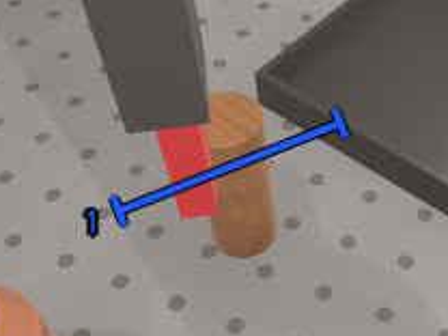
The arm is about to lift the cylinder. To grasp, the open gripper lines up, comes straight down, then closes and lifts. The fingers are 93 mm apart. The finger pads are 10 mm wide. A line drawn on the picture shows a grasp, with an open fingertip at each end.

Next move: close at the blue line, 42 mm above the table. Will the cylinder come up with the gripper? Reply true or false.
true
